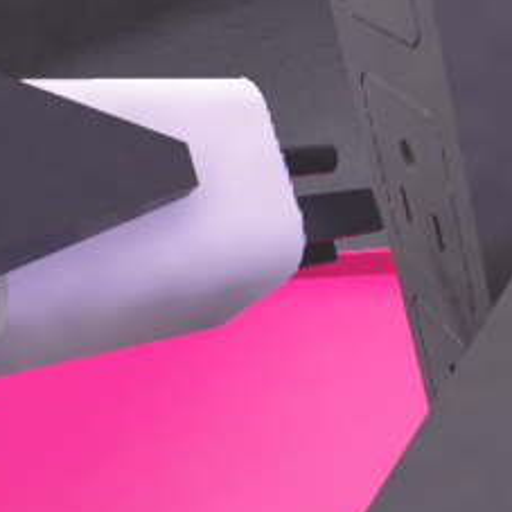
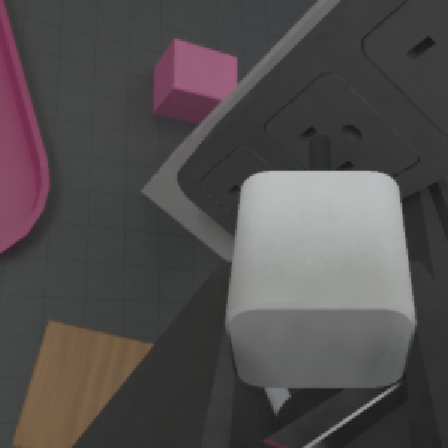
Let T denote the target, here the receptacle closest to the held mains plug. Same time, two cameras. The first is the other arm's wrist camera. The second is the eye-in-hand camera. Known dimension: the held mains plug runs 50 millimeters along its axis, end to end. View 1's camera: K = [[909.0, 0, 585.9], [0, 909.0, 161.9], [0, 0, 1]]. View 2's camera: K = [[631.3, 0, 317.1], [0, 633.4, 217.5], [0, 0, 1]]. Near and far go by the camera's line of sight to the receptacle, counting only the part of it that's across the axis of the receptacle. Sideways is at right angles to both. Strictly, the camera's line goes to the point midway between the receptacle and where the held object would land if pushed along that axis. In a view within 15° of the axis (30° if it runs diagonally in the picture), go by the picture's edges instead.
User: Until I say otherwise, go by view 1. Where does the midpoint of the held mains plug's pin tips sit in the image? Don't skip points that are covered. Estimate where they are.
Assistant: (343, 193)

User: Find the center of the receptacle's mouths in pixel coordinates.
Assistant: (415, 190)

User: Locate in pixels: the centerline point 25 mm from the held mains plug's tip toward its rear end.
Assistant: (175, 214)

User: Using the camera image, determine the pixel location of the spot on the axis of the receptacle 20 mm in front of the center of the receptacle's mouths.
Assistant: (286, 237)

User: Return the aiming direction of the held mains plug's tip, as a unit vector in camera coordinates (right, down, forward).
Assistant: [0.65, -0.08, 0.76]

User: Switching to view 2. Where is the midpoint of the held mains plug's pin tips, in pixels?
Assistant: (319, 161)

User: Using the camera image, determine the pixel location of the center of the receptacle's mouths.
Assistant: (337, 143)

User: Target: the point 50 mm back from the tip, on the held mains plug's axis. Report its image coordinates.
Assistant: (320, 349)

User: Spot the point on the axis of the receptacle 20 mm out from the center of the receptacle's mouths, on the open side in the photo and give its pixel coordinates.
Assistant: (302, 200)

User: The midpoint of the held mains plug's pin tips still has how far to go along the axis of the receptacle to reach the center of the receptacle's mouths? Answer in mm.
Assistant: 10 mm

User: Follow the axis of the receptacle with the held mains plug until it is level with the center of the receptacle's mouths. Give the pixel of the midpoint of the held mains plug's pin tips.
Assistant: (337, 133)

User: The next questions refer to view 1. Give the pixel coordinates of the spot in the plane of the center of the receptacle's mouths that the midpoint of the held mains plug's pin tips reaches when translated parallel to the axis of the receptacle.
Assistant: (407, 171)

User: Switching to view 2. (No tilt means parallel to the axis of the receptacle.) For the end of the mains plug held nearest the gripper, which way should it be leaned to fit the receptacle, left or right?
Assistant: left

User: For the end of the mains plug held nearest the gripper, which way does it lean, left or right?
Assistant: right

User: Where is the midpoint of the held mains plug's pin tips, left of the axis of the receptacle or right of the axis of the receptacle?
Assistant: left

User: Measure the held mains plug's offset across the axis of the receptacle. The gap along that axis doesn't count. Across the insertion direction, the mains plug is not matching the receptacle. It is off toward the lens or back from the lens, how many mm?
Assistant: Toward the lens, 3 mm.

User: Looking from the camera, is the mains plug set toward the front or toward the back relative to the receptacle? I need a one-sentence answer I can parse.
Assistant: It is set toward the front.

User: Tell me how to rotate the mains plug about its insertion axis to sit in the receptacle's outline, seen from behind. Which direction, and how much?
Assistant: Clockwise, 38 degrees

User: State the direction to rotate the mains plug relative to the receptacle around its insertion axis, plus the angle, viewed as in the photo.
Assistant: clockwise, 38°

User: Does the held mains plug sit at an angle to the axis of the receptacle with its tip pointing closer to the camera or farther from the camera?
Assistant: farther

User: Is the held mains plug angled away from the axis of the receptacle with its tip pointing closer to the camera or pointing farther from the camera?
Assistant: farther
